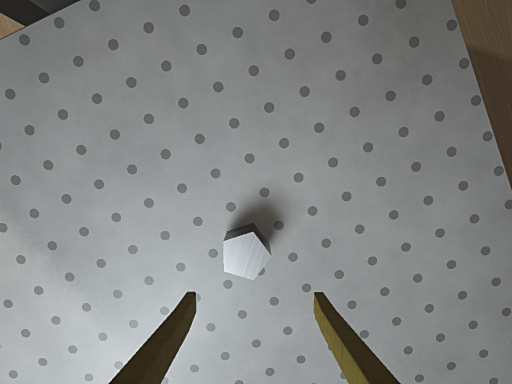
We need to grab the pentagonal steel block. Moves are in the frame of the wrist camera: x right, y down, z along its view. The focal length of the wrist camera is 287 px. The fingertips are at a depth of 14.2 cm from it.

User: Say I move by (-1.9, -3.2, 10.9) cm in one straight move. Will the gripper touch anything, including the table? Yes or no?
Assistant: Yes

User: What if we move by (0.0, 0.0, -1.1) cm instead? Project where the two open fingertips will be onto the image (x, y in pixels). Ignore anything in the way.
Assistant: (191, 311) and (318, 312)

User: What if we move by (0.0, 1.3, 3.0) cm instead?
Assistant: (206, 305) and (303, 305)

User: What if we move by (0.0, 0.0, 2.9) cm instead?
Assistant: (206, 283) and (303, 283)

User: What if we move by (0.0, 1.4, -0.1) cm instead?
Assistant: (195, 332) and (314, 332)

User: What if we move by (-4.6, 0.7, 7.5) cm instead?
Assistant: (156, 272) and (233, 273)

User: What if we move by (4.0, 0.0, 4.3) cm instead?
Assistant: (272, 276) and (362, 276)

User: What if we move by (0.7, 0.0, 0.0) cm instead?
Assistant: (209, 302) and (327, 302)
